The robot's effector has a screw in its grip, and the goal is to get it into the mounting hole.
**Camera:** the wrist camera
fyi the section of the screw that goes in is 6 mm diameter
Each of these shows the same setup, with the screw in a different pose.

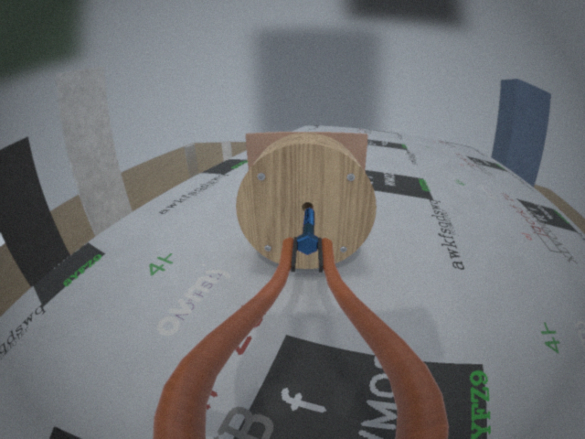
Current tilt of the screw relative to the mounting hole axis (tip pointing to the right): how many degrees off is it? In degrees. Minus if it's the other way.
2
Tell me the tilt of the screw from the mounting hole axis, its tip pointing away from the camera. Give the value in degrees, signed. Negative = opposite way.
1
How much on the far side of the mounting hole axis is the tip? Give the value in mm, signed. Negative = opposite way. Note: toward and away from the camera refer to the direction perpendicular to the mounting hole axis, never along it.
0
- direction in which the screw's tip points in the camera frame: [0.09, -0.49, 0.87]
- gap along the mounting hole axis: 5 mm

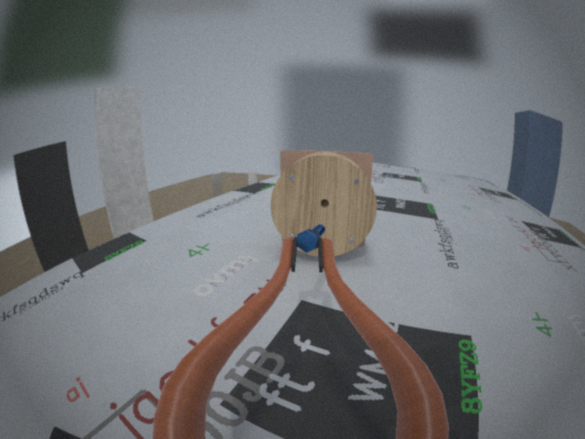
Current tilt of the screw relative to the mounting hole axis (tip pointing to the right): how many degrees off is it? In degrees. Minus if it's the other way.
9
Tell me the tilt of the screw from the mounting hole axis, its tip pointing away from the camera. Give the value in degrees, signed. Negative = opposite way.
12
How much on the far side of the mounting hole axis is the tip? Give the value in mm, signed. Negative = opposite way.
0
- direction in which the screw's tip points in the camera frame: [0.31, -0.13, 0.94]
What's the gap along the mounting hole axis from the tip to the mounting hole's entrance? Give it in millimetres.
Hard to tell from this far: probably 37 to 56 mm. A closer look would settle it.

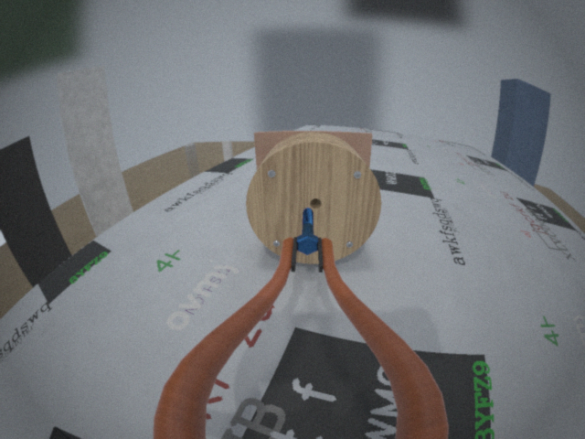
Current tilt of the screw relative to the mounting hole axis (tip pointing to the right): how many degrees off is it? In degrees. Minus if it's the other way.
0
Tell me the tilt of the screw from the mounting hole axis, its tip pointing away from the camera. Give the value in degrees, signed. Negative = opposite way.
0
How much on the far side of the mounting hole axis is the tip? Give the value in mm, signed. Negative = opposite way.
0
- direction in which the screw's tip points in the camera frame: [0.06, -0.50, 0.86]
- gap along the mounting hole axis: 11 mm

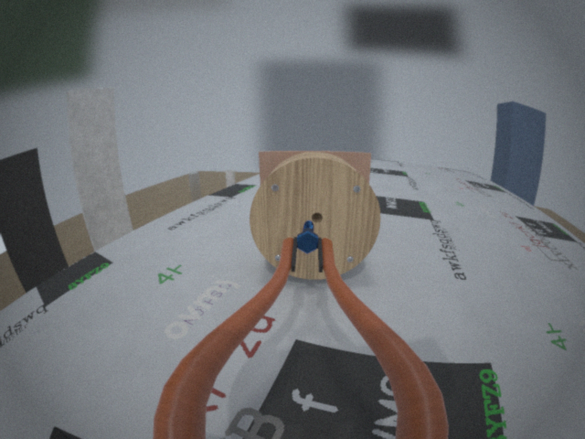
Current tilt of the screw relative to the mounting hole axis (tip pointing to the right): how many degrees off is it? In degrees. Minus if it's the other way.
0
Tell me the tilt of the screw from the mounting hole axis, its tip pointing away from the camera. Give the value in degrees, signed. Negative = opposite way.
9
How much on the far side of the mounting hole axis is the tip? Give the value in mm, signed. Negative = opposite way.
-1
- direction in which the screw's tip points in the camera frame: [0.09, -0.22, 0.97]
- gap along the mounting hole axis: 13 mm

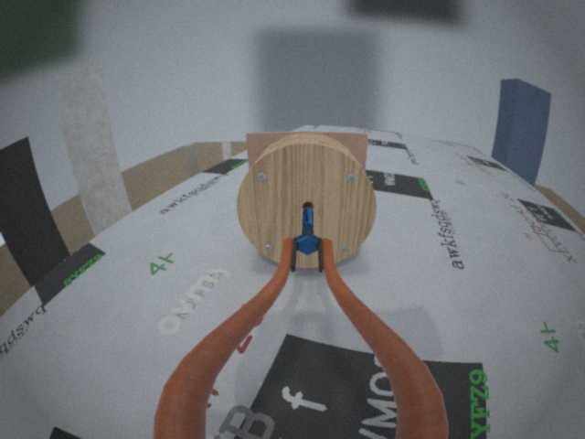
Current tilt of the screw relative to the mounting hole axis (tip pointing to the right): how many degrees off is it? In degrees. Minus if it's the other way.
0
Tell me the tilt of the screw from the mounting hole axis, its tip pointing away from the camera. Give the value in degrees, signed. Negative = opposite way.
0
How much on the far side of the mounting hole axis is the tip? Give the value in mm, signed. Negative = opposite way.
0
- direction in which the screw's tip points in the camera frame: [0.06, -0.50, 0.86]
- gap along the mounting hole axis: 6 mm

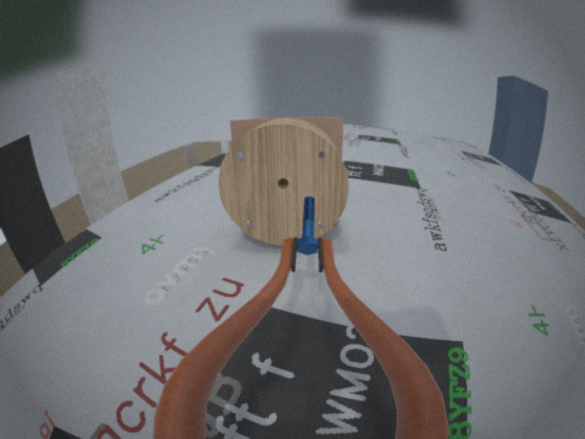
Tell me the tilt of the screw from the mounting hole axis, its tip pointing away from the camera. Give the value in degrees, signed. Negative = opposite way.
-18
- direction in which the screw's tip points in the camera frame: [0.08, -0.75, 0.66]
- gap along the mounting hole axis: 22 mm

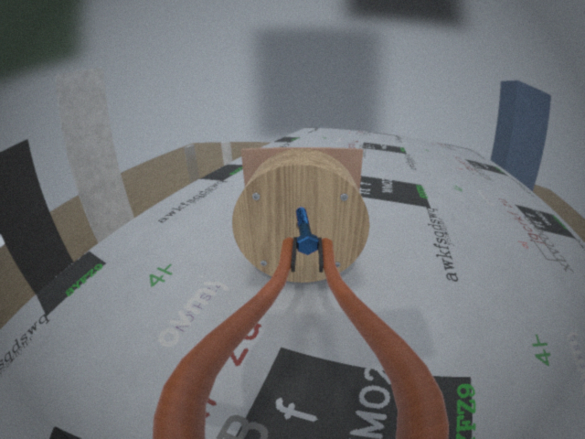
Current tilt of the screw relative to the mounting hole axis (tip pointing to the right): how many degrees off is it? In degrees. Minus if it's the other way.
-8
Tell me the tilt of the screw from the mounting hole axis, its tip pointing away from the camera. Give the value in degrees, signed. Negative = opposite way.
-1
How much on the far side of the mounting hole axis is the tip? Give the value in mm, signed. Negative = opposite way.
-11
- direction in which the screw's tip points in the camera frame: [-0.07, -0.51, 0.85]
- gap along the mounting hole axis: 3 mm

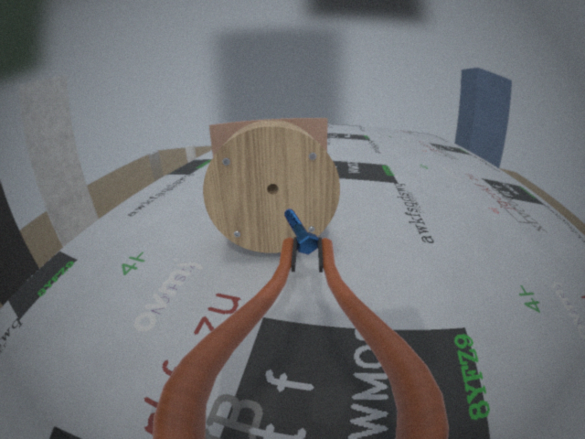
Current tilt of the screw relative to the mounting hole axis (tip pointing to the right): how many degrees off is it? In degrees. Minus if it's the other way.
-11
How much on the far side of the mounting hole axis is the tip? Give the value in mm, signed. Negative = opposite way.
9
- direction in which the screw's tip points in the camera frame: [-0.29, -0.47, 0.83]
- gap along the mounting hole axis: 15 mm
